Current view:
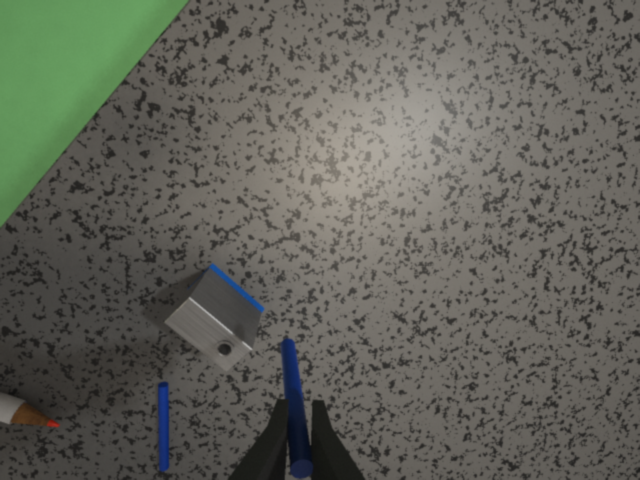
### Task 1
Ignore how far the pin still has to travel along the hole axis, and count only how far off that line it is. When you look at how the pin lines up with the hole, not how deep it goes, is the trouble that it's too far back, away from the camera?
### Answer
No
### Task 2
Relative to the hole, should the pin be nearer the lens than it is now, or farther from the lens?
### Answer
Farther
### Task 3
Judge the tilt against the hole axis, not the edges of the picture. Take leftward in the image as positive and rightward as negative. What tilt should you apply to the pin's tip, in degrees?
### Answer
-6°
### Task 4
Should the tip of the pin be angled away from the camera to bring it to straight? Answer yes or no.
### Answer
no
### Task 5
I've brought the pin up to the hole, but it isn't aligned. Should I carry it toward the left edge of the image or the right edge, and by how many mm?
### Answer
The left edge, 35.5 mm
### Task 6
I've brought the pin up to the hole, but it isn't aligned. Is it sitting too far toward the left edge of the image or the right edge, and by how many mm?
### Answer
The right edge, 35.5 mm
